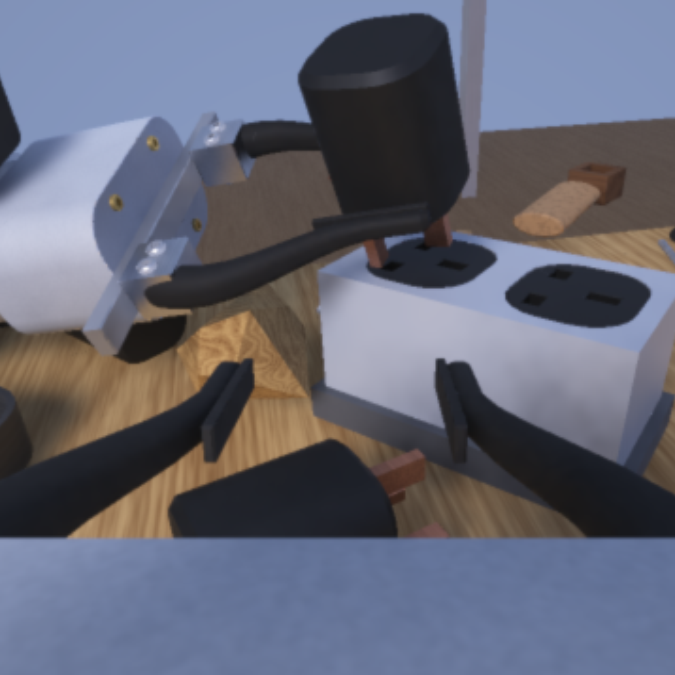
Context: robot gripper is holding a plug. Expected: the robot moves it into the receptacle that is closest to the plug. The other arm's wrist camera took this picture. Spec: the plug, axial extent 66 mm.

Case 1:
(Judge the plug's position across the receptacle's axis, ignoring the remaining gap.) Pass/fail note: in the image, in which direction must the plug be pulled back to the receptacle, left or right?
Right

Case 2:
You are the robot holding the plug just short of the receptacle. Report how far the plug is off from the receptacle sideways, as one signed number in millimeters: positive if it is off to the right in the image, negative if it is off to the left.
-4.8 mm

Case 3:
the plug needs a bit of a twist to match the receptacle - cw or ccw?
cw

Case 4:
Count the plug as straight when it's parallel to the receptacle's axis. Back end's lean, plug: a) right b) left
b

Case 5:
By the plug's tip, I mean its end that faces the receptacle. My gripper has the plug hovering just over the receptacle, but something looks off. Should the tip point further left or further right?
Further left.

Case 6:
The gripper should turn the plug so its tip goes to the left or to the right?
So the tip goes to the left.

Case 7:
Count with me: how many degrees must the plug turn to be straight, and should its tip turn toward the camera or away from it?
17 degrees, toward the camera.
